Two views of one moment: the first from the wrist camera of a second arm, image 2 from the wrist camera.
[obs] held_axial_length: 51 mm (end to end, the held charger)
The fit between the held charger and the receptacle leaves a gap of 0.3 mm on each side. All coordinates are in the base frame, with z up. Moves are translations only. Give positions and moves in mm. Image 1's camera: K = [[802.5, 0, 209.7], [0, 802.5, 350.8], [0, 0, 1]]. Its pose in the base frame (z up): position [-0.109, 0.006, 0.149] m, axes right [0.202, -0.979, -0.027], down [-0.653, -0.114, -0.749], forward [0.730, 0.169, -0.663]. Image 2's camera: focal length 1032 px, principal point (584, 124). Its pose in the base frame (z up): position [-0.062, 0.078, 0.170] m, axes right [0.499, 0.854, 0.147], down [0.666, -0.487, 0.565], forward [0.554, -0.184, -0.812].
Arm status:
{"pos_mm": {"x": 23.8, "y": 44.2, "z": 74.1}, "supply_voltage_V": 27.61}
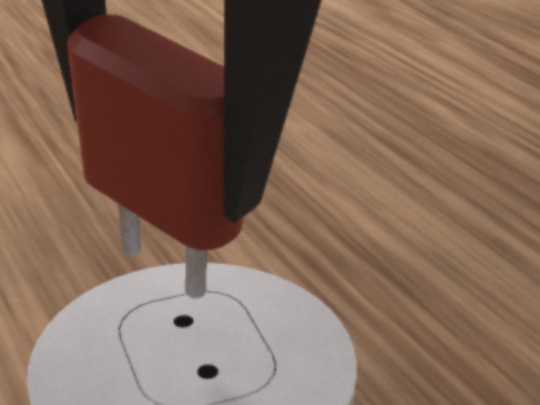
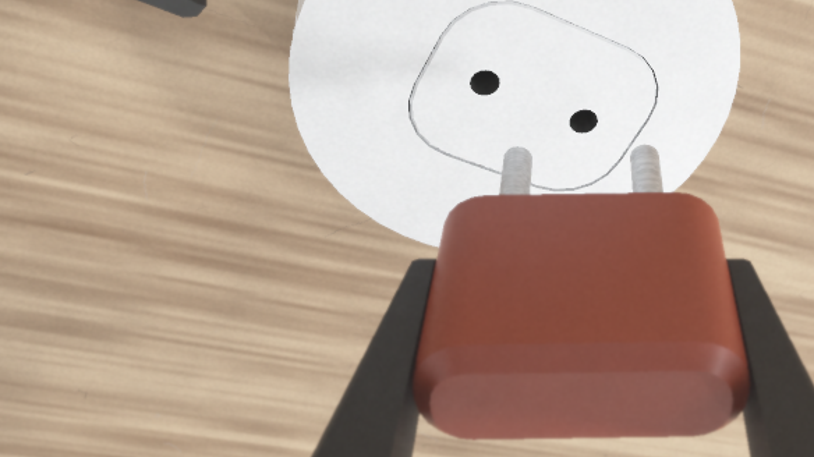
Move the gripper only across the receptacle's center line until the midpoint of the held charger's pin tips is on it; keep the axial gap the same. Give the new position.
{"x": 24.8, "y": 38.1, "z": 74.1}
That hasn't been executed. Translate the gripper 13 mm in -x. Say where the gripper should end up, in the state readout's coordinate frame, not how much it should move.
{"x": 10.8, "y": 44.2, "z": 74.1}
